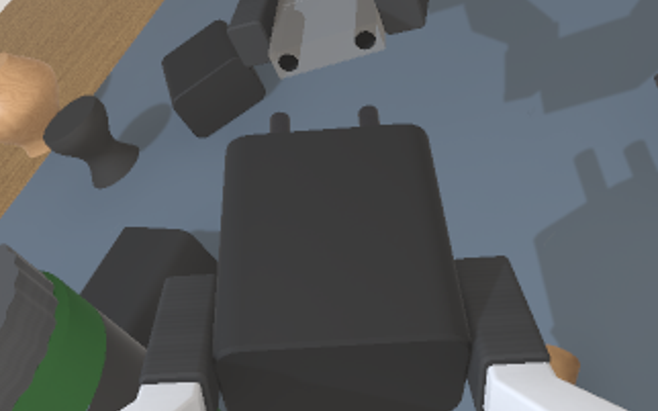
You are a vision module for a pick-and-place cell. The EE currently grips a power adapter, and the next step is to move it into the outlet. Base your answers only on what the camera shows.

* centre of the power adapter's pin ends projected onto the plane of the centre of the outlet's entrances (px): [329, 58]
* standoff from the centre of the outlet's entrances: 20.4 mm
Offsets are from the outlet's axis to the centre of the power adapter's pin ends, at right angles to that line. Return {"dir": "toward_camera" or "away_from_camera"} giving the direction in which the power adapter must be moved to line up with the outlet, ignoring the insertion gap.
{"dir": "toward_camera"}
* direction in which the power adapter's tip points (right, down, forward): [-0.02, -0.77, 0.64]
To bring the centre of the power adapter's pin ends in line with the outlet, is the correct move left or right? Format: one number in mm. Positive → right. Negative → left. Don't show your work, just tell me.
-1.0
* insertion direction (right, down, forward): [0.09, -0.77, 0.63]
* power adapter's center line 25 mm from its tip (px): [329, 198]
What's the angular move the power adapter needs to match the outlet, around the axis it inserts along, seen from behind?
18 degrees counterclockwise
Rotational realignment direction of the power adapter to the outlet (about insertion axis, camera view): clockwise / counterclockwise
counterclockwise
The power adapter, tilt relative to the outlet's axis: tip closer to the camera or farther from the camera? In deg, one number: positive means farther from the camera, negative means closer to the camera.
1
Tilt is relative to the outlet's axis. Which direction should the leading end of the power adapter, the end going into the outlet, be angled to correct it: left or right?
right
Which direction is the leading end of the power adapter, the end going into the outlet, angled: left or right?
left
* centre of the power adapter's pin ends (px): [323, 115]
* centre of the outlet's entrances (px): [325, 51]
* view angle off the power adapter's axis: 39°
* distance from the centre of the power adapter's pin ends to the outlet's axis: 2.0 mm
